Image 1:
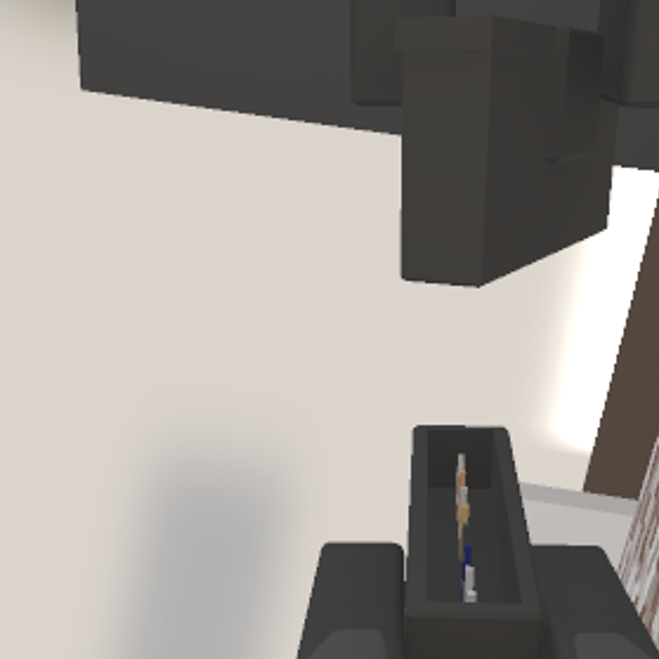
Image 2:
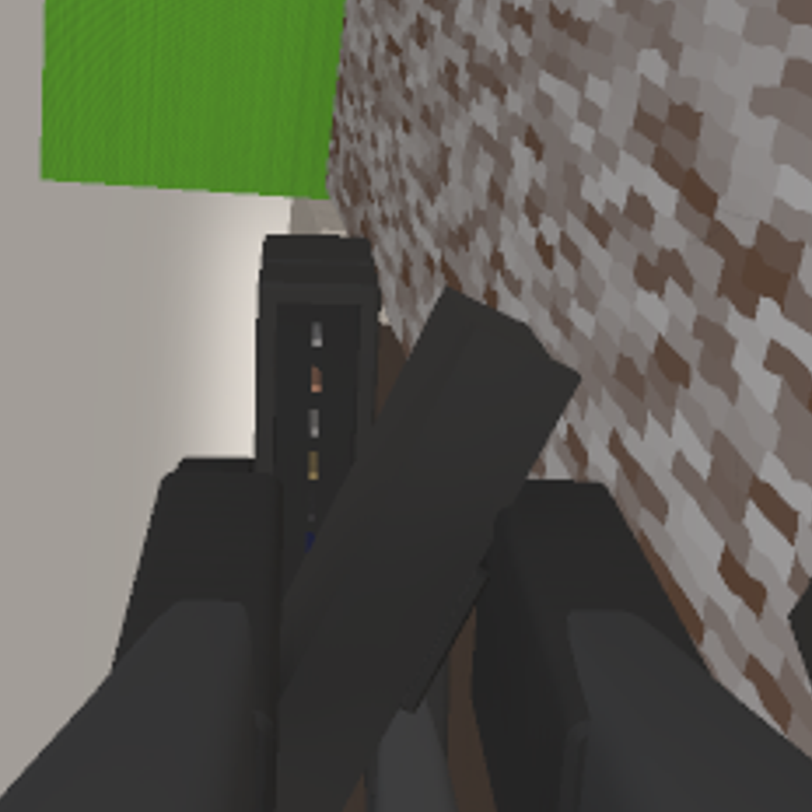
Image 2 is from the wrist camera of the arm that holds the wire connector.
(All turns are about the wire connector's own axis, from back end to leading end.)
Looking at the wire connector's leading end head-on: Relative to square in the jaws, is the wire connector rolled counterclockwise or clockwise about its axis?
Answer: Counterclockwise
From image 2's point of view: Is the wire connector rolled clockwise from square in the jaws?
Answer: Yes
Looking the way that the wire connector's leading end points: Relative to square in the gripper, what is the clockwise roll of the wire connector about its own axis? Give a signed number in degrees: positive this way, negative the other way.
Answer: 24
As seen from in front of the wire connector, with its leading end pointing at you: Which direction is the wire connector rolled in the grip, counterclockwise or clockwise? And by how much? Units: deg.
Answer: Counterclockwise, 24°
